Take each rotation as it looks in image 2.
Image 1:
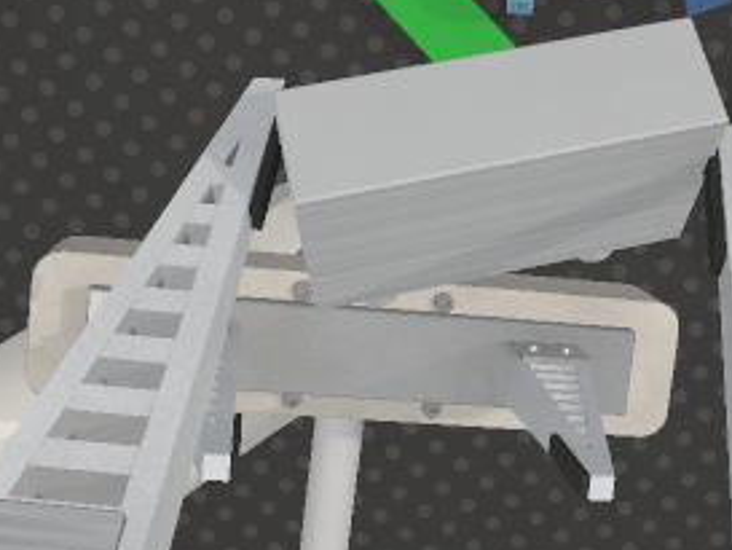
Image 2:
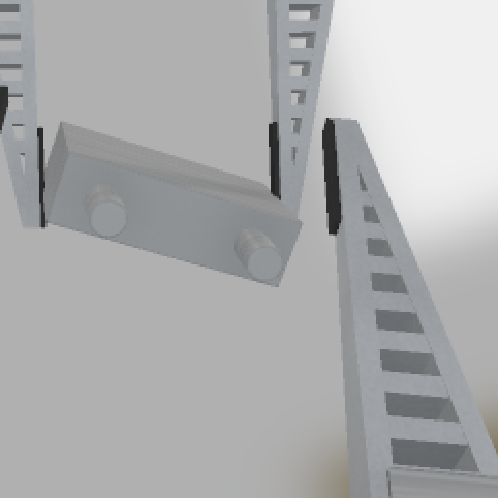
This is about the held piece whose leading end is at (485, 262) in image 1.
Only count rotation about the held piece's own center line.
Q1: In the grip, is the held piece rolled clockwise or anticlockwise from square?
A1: clockwise
